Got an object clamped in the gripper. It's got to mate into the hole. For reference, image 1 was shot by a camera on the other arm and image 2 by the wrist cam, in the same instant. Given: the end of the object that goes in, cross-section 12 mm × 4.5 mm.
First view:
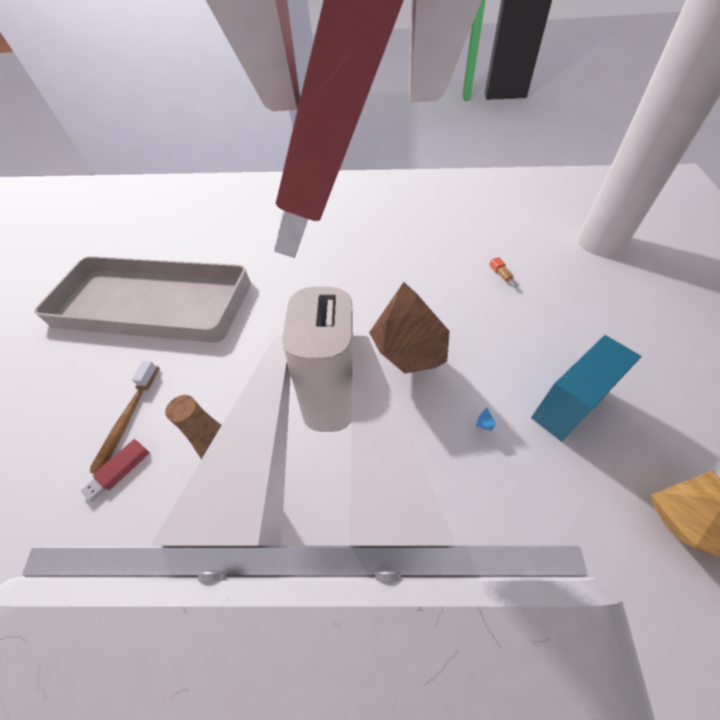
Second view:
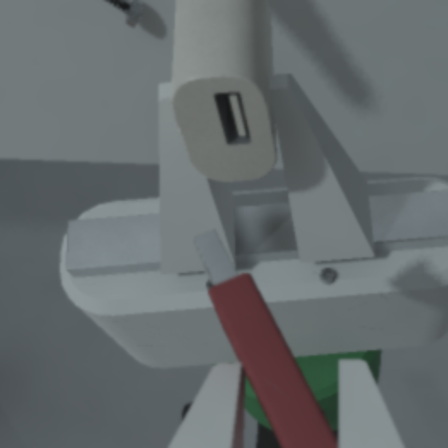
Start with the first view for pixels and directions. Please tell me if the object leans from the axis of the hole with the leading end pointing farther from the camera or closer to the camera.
Farther
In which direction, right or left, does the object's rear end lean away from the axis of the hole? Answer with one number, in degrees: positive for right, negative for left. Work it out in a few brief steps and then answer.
Leading end at [288, 236]
30 mm back along its center line: [333, 85]
If it were straight, that would be at [255, 58]
The difference has a component of 73.4 px right
At about 6.87 px/mm, that's 73.4 / 6.87 = 10.7 mm
Its rear end leans asin(10.7 / 30) = 21° that way, so its leading end points left
Final answer: +21
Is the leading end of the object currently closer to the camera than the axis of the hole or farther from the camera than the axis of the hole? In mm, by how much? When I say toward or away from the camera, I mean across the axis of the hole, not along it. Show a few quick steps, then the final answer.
The first view: leading end at [288, 236], hole at [326, 310]
The second view: leading end at [209, 251], hole at [233, 119]
Let g be the gap along the axis, d the offset away from the first view's camera, and s the offset to the right in the first view
s ≈ -6.5 mm
In the first view it looks 16.2 mm out along the axis: 0.7 g + 0.72 d + 0.03 s = 16.2
In the second view it looks 23.3 mm out along the axis: 0.66 g - 0.7 d - 0.28 s = 23.3
Solving: g = 27.9 mm, d = -4.4 mm
Final answer: 4.4 mm closer
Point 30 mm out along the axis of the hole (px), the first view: [315, 212]
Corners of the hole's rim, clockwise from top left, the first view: [318, 294], [336, 294], [334, 327], [315, 327]
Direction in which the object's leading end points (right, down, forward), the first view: [-0.38, 0.47, 0.80]
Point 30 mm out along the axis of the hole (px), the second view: [233, 238]
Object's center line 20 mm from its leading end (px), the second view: [252, 336]
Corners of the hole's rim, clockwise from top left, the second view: [212, 93], [240, 91], [252, 143], [227, 145]
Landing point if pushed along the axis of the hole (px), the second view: [211, 143]
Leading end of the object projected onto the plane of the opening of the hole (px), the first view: [304, 324]
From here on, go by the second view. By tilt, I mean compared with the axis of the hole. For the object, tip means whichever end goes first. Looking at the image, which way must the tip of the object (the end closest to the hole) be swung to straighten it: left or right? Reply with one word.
right
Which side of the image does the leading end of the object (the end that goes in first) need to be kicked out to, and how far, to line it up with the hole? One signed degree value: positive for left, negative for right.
-23°
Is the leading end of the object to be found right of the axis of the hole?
No
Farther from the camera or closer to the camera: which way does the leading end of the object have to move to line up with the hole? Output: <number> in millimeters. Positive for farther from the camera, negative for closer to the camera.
-6.5
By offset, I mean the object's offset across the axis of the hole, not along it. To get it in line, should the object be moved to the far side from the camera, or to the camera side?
To the camera side, 6.5 mm.
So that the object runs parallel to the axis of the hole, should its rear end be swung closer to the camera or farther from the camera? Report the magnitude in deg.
1 deg closer
